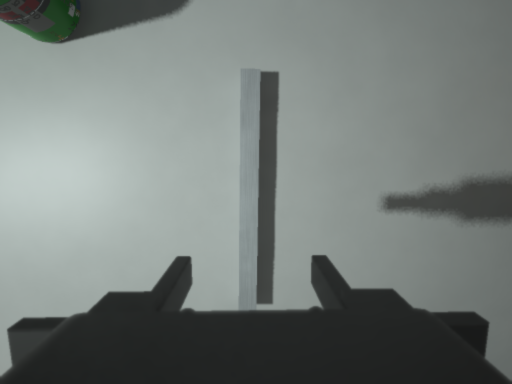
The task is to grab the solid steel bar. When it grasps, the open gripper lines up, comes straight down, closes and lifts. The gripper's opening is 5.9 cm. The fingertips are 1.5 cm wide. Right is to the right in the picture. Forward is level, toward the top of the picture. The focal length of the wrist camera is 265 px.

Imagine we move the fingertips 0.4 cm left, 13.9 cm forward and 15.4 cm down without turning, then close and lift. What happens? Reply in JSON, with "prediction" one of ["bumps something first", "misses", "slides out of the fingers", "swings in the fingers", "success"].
{"prediction": "swings in the fingers"}

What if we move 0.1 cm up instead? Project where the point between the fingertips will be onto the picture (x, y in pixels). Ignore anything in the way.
[251, 270]

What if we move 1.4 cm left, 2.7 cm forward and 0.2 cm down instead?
[222, 215]
